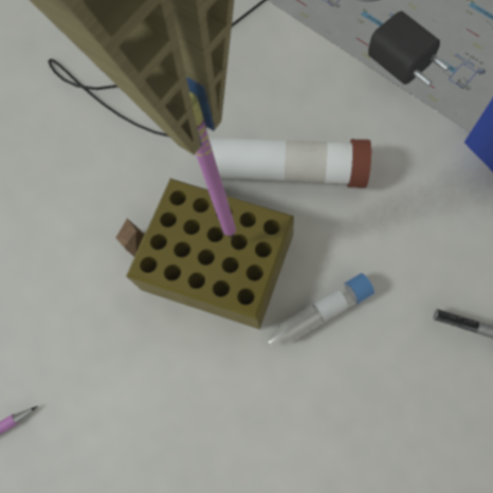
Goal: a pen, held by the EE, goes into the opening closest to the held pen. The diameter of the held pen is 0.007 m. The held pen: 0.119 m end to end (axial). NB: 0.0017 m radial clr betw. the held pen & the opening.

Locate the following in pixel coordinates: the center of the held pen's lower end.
(232,240)

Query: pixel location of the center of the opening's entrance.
(239,242)

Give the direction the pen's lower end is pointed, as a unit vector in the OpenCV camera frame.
[0.02, 0.30, 0.95]

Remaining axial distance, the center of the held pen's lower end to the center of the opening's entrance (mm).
9 mm

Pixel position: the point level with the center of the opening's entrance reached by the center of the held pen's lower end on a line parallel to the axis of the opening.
(234,245)

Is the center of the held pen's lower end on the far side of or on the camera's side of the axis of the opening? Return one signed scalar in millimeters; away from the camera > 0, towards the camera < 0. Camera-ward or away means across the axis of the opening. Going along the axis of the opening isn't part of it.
-1

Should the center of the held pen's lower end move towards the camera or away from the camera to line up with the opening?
away

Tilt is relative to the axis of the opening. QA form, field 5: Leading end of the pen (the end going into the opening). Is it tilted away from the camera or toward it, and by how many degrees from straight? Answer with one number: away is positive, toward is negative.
-1.9°

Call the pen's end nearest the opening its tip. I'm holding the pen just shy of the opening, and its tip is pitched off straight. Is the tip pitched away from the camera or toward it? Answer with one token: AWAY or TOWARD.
TOWARD

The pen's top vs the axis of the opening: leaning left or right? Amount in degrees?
0.8° left

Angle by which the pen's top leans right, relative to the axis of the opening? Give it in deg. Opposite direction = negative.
-0.8
